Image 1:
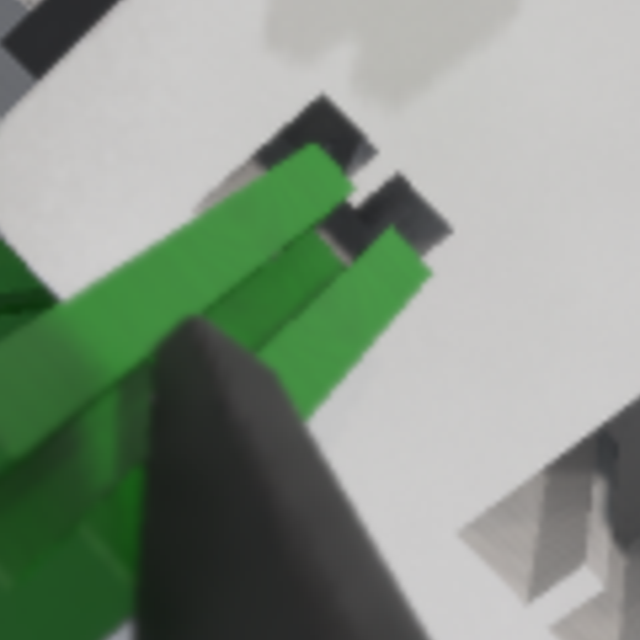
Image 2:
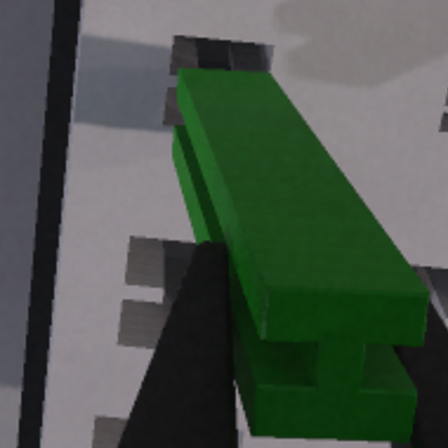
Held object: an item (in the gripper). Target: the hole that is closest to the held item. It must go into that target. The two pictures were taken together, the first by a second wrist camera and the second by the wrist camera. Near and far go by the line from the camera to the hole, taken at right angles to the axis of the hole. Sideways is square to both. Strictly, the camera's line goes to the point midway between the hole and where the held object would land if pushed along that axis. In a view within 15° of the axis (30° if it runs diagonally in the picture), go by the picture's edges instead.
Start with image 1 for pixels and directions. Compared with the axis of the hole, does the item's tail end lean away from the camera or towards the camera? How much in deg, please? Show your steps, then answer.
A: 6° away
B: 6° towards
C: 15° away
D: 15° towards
If it were straight, the item would be seen about 24° from end-on
It's seen about 18° from end-on
Its tail end leans 24 - 18 = 6° towards the camera, so its tip points away from the camera
=> B
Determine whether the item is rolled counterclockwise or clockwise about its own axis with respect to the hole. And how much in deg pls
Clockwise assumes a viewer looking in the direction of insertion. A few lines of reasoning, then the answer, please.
Across its tip, its midline runs from (254, 198) to (372, 327)
Matched to the hole, that would run from (256, 197) to (370, 329)
So it's rolled about 2° counterclockwise
=> 2° counterclockwise
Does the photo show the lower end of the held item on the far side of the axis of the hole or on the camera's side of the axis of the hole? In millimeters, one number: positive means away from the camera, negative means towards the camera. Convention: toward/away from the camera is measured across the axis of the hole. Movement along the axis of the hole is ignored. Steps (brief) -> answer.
Image 1: tip at (313, 263), hole at (320, 220)
Image 2: tip at (220, 113), hole at (217, 85)
Let g be the gap along the axis, d the offset away from image 1's camera, and s the offset to the right in image 1
s ≈ 1.1 mm
In image 1 it looks 3.6 mm out along the axis: 0.38 g + 0.92 d - 0.01 s = 3.6
In image 2 it looks -0.3 mm across the axis (right is positive): -0.99 d + 0.11 s = -0.3
Solving: g = 8.5 mm, d = 0.4 mm
=> 0.4
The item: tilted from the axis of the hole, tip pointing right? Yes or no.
yes
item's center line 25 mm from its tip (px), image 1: (233, 332)
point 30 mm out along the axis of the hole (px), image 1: (253, 353)
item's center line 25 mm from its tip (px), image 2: (245, 167)
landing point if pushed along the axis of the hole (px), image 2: (217, 91)
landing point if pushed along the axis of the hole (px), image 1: (329, 229)
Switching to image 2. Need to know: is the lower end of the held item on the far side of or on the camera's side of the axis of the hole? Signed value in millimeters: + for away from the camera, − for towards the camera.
1.1
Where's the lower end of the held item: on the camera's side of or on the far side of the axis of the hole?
far side
